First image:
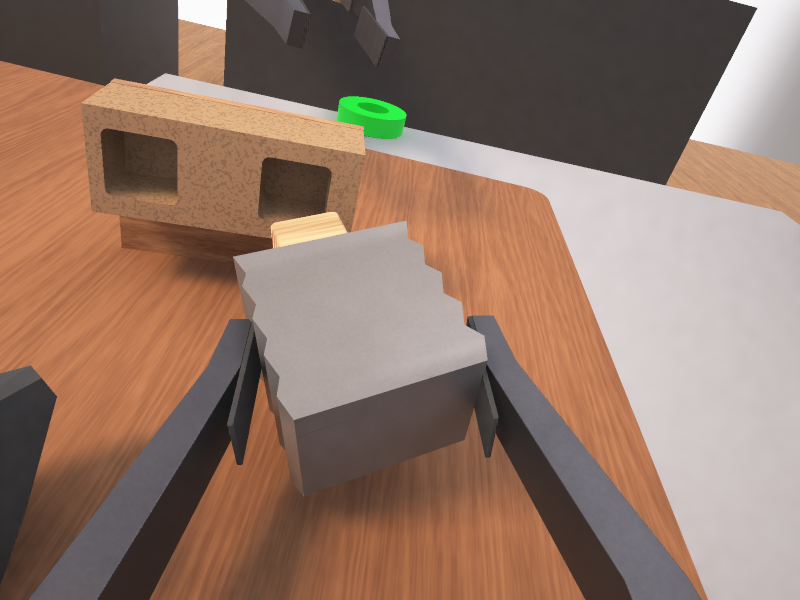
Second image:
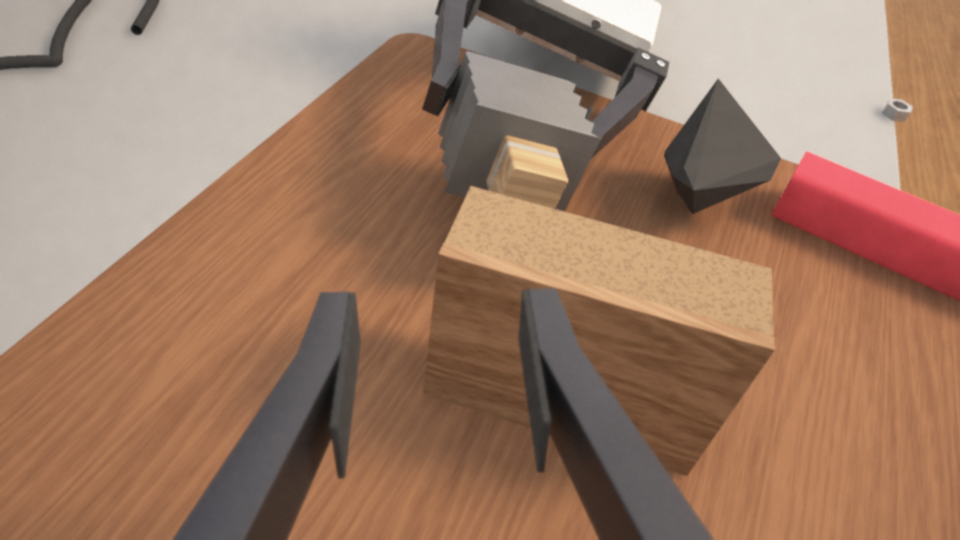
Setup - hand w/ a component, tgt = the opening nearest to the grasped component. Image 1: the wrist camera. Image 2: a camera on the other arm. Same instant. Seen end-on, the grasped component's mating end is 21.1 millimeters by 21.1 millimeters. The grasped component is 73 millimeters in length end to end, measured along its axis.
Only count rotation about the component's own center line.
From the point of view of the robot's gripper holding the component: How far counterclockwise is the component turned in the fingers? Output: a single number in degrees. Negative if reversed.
-2

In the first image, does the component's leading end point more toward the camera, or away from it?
Away
